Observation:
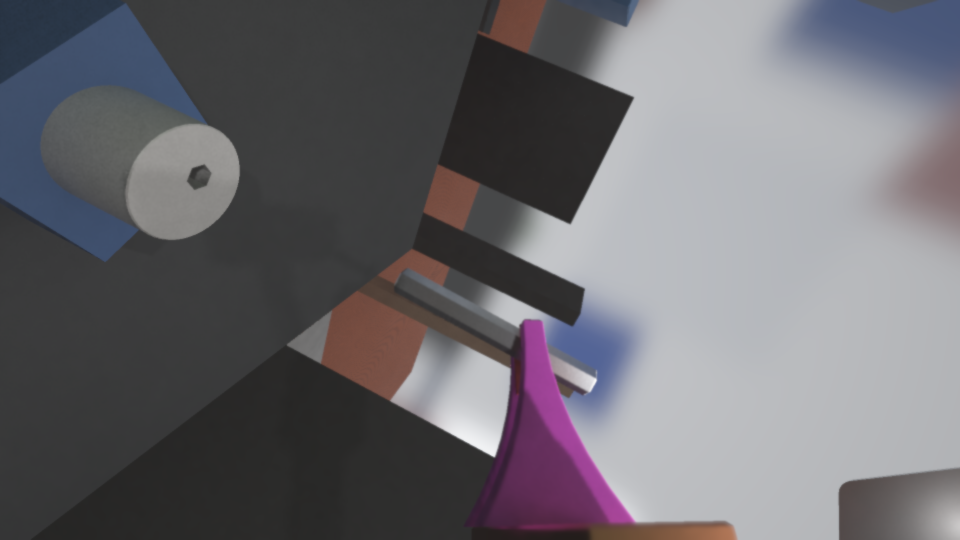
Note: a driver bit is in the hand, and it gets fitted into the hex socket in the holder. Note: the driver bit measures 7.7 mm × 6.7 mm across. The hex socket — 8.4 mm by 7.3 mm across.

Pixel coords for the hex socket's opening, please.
[199, 177]
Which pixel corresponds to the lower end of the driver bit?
[399, 279]
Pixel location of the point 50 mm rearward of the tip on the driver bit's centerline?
[560, 366]
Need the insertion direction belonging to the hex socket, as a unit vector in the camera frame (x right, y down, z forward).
[-0.89, -0.43, 0.12]
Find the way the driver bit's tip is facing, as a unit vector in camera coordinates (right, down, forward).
[-0.88, -0.47, 0.08]
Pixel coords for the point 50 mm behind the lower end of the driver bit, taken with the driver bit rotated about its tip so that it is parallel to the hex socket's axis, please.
[564, 361]
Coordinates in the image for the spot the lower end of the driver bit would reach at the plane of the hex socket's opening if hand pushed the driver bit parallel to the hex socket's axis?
[198, 179]
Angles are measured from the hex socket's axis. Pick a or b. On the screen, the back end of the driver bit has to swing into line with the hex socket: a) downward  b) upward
b
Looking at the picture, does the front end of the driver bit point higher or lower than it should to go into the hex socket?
higher
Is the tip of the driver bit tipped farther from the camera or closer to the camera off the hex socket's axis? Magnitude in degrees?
closer, 2°
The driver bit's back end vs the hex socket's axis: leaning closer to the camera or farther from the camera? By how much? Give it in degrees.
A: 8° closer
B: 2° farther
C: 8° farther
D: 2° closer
B
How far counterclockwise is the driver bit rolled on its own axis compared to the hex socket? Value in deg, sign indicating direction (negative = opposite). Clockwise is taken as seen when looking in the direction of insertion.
-7
